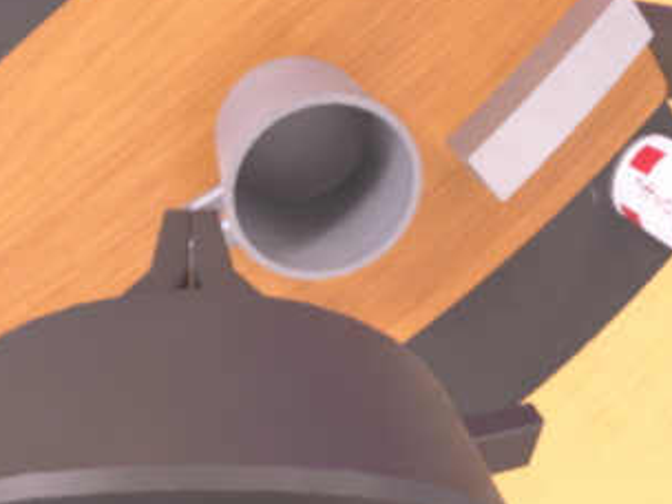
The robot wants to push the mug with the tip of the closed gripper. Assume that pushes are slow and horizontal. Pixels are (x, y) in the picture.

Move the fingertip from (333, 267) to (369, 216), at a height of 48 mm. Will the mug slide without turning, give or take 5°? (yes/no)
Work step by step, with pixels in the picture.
In the picture, it goes mostly up.
The center of mass is at (294, 161). Projected to the push's height, it's at (300, 173).
The push's line passes right of the center of mass.
Pushing up, right of the center of mass, turns it counterclockwise.
Answer: no
